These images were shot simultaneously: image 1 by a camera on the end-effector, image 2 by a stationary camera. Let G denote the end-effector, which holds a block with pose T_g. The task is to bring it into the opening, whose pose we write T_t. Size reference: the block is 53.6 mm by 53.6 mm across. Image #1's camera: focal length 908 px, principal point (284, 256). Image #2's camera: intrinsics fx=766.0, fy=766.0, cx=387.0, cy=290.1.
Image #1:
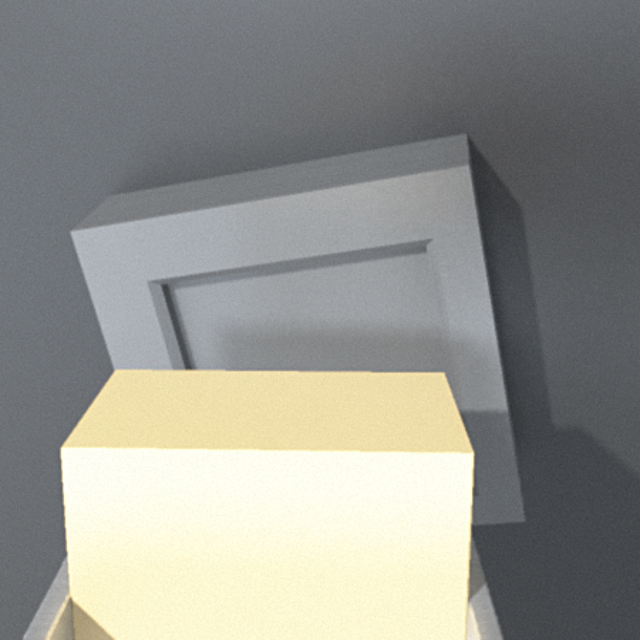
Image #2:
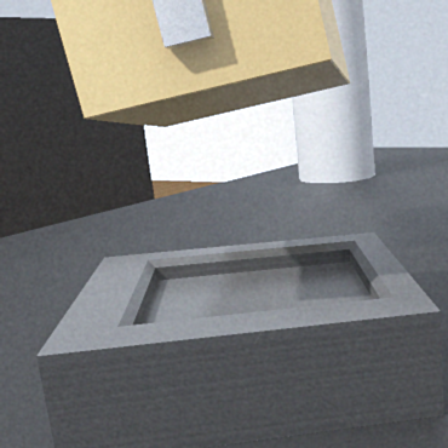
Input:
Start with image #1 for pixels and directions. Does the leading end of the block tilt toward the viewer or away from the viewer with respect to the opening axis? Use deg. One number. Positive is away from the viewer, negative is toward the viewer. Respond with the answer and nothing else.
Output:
11.2

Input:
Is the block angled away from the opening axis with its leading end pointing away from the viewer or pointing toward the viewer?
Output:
away

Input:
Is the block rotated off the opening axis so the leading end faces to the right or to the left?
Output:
left

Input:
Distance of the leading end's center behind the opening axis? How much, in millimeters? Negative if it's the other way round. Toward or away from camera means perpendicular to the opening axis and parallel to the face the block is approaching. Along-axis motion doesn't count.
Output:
-0.4

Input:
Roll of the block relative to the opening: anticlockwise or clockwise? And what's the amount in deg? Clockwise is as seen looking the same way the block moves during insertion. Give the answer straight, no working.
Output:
clockwise, 11.3 degrees
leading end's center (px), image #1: (279, 521)
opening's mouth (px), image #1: (315, 390)
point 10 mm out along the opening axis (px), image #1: (309, 414)
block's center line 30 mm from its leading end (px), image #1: (268, 628)
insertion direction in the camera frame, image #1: [0.16, -0.37, 0.91]
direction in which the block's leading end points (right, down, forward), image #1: [0.05, -0.21, 0.98]
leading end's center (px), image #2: (235, 99)
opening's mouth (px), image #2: (256, 276)
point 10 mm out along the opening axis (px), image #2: (252, 238)
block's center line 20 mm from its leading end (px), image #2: (214, 15)
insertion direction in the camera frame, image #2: [0.05, 0.96, 0.29]
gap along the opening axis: 44.8 mm
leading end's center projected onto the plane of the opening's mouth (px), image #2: (254, 276)
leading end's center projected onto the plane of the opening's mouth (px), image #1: (315, 388)
